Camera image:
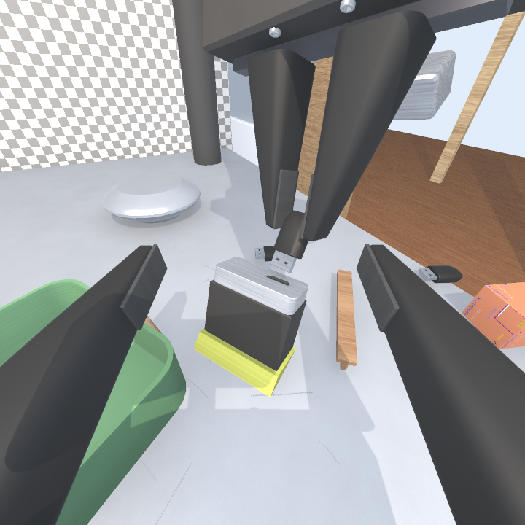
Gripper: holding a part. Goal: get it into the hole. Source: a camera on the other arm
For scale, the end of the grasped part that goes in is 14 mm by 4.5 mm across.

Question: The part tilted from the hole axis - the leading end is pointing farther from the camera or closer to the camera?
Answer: Closer
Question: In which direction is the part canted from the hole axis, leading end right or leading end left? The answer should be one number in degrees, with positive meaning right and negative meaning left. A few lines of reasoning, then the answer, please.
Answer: Leading end at [281, 268]
30 mm back along its center line: [300, 218]
If it were straight, that would be at [293, 217]
The difference has a component of 6.6 px right
At about 1.84 px/mm, that's 6.6 / 1.84 = 3.6 mm
Its back end leans asin(3.6 / 30) = 7° that way, so its leading end points left
Answer: -7
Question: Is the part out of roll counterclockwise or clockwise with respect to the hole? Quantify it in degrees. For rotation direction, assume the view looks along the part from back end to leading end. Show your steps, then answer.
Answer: Across its leading end, its midline runs from [272, 264] to [290, 273]
Matched to the hole, that would run from [271, 264] to [292, 273]
So it's rolled about 17° clockwise
Answer: Clockwise, 17°
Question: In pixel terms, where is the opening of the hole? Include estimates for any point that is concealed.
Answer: [278, 280]
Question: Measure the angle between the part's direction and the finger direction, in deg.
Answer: 20°
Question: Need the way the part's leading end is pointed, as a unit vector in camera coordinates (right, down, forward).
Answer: [-0.34, 0.93, 0.12]
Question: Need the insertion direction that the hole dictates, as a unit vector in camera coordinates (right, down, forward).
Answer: [-0.19, 0.91, 0.37]
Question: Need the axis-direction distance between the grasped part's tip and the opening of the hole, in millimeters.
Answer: 7.5 mm
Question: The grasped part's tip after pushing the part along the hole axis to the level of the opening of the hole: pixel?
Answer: [278, 280]
